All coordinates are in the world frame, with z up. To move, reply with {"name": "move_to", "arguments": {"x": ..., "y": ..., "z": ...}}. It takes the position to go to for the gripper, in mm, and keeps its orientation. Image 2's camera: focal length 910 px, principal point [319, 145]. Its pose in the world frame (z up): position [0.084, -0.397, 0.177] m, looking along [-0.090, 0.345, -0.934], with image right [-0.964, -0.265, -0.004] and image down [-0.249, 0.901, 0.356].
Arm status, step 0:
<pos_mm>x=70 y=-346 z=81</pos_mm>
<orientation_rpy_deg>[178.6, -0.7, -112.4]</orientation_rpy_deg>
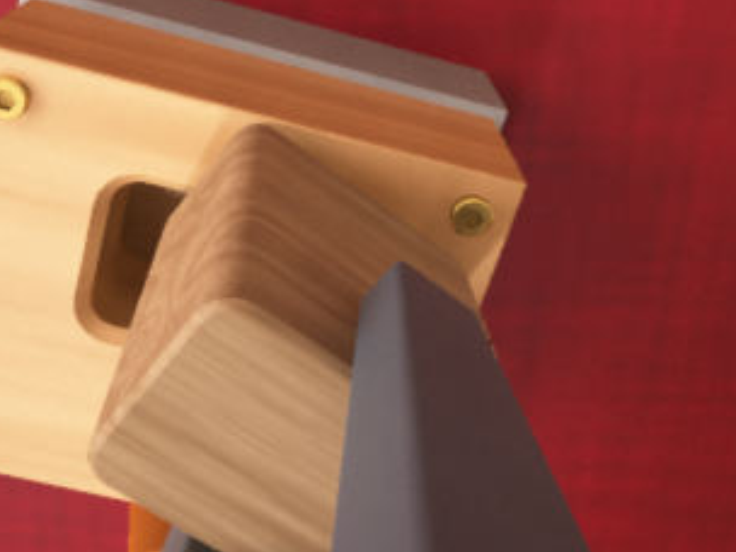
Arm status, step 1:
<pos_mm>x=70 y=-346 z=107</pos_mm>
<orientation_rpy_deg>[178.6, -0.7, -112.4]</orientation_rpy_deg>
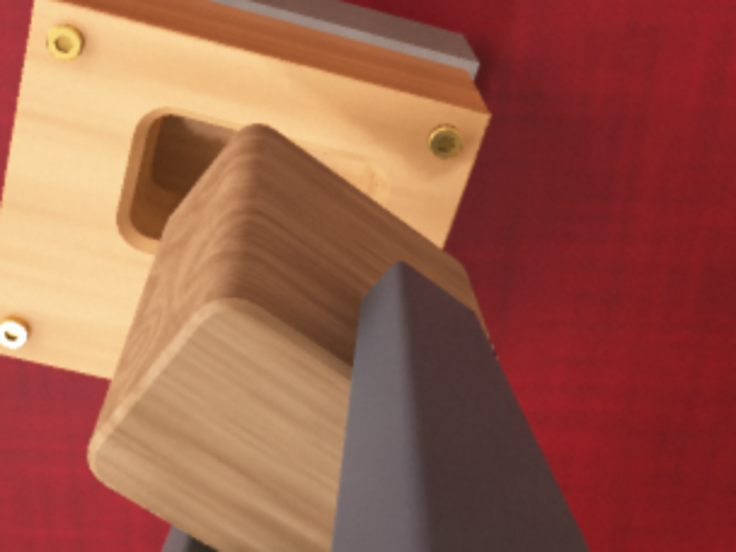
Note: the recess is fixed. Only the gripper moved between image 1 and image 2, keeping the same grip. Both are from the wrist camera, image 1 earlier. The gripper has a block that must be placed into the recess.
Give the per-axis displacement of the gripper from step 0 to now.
x=0 y=0 z=26

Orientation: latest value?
[178.6, -0.7, -112.4]

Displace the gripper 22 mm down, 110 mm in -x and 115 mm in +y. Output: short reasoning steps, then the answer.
Now at x=70 y=-346 z=107
Move by x=-110 y=115 z=-22
x: 70 - 110 = -40
y: -346 + 115 = -231
z: 107 - 22 = 85
Final answer: {"name": "move_to", "arguments": {"x": -40, "y": -231, "z": 85}}

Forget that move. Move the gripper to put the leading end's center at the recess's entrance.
{"name": "move_to", "arguments": {"x": 79, "y": -338, "z": 81}}
